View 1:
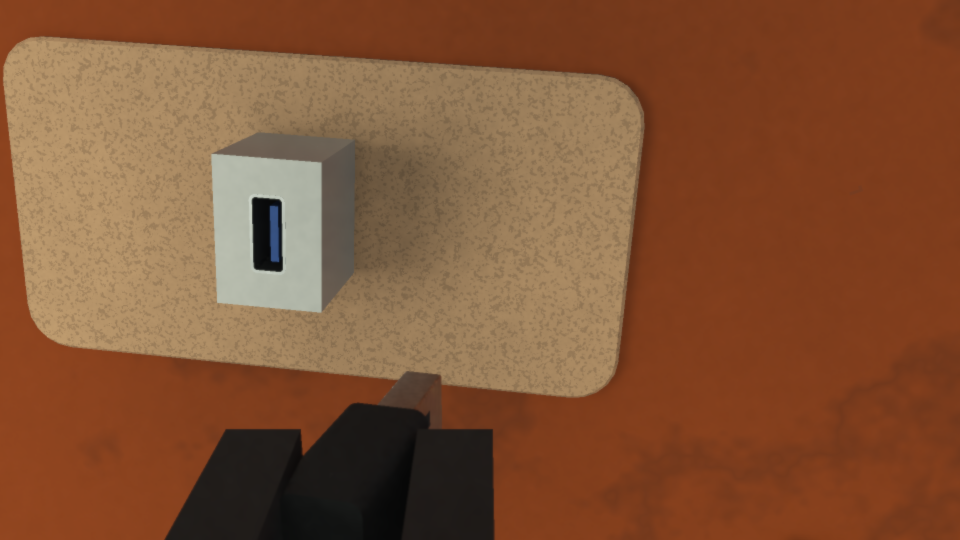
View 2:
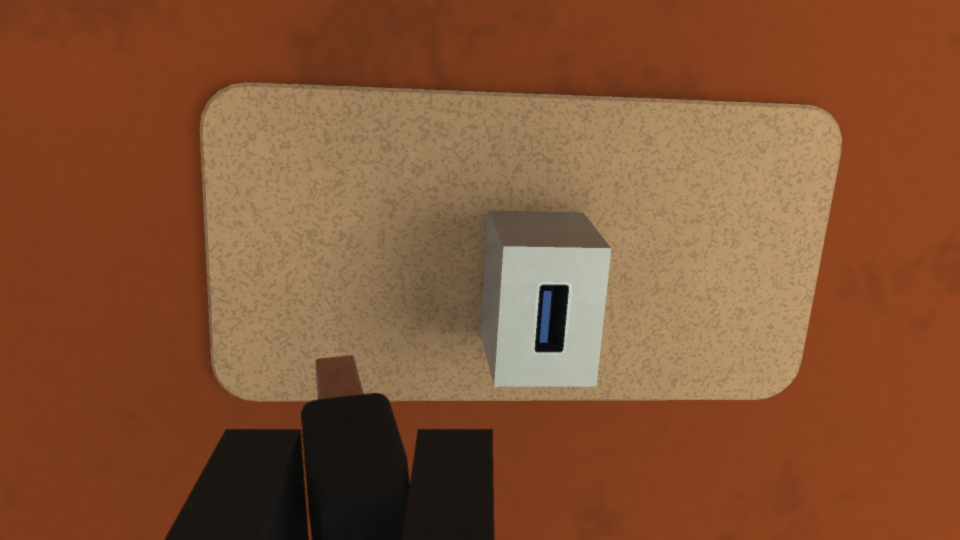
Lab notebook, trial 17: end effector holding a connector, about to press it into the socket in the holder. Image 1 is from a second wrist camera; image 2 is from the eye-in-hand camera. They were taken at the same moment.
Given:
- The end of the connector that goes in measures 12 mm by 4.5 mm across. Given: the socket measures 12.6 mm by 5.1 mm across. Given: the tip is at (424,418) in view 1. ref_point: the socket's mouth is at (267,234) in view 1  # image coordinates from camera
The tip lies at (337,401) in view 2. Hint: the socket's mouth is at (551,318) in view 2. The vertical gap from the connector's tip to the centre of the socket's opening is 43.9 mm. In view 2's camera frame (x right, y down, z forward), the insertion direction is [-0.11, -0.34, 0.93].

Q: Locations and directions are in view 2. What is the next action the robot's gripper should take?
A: Swing the connector's rear end 7° left and 2° to the near side, pivoting on its tip. Turn it 3° clockwise, as seen from its rear end. Shift the connector 32 mm right and 16 mm to the far side. Then push it straight in.
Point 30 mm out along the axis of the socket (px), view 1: (191,294)
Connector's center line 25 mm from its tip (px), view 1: (342,534)
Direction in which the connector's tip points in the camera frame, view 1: [0.25, -0.28, 0.93]
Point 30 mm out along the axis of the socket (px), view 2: (590,401)
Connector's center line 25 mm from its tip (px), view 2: (363,529)
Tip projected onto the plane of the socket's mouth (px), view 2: (347,275)
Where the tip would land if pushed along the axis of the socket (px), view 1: (471,296)
